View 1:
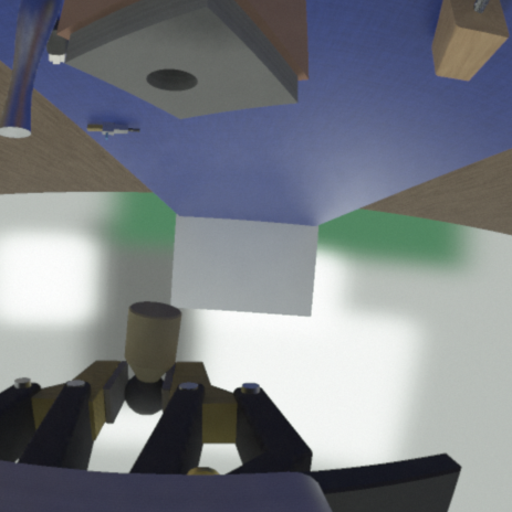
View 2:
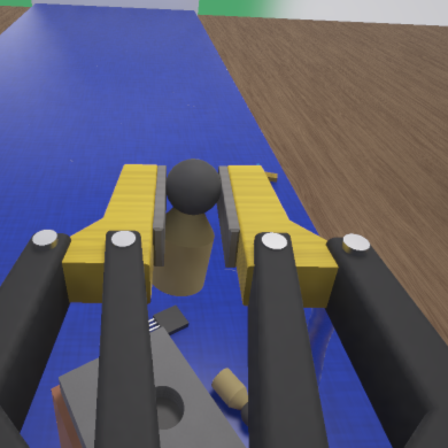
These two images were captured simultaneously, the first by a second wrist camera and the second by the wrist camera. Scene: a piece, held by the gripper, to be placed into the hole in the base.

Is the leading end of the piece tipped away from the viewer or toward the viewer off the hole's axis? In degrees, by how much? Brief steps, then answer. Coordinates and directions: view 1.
Leading end at (155, 308)
30 mm back along its center line: (145, 398)
If it were straight, that would be at (151, 405)
The difference has a component of 5.8 px away from the viewer
At about 1.15 px/mm, that's 5.8 / 1.15 = 5.0 mm
Its rear end leans asin(5.0 / 30) = 10° that way, so its leading end points toward the viewer
Final answer: toward, 10 deg
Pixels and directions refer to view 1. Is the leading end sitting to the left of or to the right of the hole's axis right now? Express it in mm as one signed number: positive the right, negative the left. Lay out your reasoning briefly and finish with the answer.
Leading end at (155, 308), hole at (171, 80)
Gap along the axis ≈ 71.2 mm
Pushed straight in, it lands at (172, 77)
Its miss has a component of 0.3 px to the right
Scale that way ≈ 3.25 px/mm
Offset = 0.3 / 3.25 = 0.1 mm
Final answer: 0.1
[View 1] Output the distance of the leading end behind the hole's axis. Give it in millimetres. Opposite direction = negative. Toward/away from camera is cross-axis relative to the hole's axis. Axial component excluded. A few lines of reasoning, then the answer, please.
View 1: leading end at (155, 308), hole at (171, 80)
View 2: leading end at (175, 278), hole at (163, 406)
Let g be the gap along the axis, d the offset away from view 1's camera, and s the offset to the right in view 1
s ≈ 0.1 mm
In view 1 it looks 62.8 mm out along the axis: 0.89 g + 0.45 d = 62.8
In view 2 it looks 31.0 mm out along the axis: 0.46 g + 0.89 d + 0.02 s = 31.0
Solving: g = 71.7 mm, d = -2.2 mm
Final answer: -2.2
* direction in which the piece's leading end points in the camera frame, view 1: [0.14, -0.95, -0.28]
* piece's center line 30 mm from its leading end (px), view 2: (194, 181)
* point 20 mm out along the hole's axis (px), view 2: (166, 376)
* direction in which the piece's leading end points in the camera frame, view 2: [-0.14, 0.91, 0.39]
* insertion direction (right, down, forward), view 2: [-0.05, 0.84, 0.54]
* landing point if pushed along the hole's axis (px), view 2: (162, 412)
